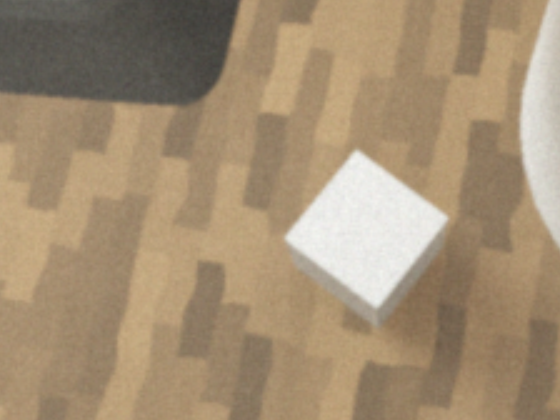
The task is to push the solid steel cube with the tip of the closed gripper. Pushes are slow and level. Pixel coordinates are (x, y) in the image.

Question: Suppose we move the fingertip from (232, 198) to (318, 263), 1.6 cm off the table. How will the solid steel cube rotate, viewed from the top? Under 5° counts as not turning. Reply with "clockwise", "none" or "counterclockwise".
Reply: counterclockwise
